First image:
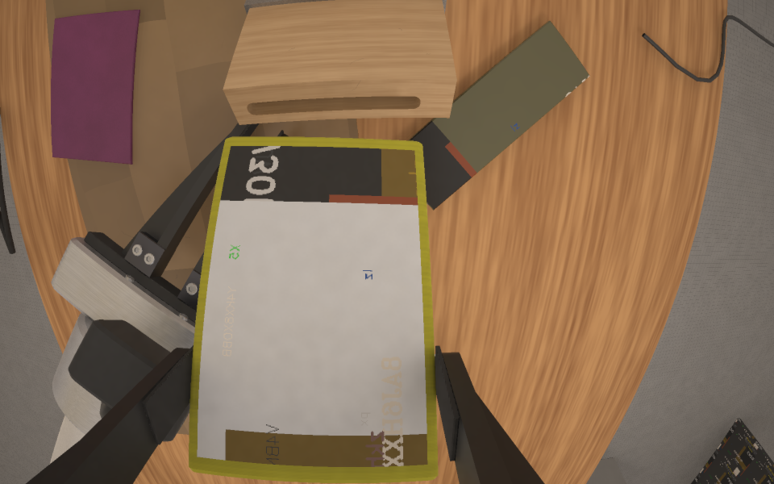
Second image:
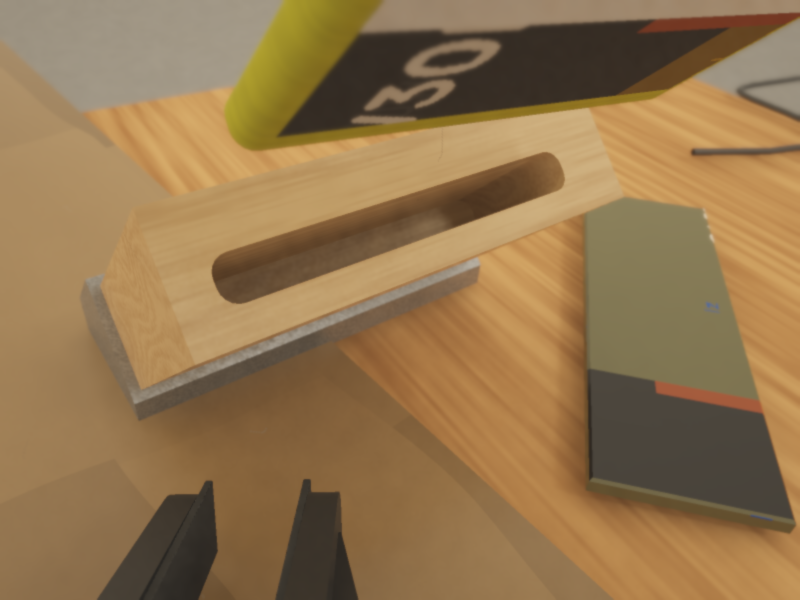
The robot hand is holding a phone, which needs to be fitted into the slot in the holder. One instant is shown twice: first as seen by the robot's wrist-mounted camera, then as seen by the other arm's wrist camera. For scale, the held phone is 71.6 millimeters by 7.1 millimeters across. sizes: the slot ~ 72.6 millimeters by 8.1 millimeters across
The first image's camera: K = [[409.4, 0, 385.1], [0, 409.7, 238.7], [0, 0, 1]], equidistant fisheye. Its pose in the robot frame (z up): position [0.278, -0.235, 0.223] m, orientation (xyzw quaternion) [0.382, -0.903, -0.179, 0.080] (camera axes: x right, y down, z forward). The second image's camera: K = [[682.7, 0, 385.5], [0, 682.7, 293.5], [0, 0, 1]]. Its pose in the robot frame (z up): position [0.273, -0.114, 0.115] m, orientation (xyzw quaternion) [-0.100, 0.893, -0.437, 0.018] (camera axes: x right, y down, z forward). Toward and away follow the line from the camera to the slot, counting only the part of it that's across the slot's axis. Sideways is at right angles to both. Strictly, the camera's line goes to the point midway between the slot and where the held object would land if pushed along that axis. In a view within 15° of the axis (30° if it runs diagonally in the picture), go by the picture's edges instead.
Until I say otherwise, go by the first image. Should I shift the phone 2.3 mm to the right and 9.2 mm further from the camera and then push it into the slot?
Not yet. Turn the phone 6° anticlockwise, as seen from its back end. Then make that move, and push it straight in.

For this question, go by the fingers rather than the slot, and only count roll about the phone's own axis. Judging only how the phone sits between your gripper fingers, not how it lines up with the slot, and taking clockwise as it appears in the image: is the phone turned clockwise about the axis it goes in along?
Yes

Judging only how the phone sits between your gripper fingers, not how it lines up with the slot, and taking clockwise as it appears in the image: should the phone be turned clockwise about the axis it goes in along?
No

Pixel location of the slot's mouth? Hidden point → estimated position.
(331, 104)

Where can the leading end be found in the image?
(322, 141)

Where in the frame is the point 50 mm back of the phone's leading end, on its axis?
(314, 276)

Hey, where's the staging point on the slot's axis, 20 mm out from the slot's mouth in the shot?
(328, 143)

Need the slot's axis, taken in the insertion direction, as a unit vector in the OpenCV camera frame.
[-0.01, -0.92, 0.38]

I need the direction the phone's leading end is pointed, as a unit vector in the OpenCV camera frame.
[-0.01, -0.92, 0.38]

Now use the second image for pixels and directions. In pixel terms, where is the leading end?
(476, 100)

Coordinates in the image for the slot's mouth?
(414, 217)

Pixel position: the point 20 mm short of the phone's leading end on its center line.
(578, 21)

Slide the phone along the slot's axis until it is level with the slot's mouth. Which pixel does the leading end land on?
(390, 166)

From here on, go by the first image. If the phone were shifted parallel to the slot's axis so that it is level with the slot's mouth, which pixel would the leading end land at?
(327, 88)
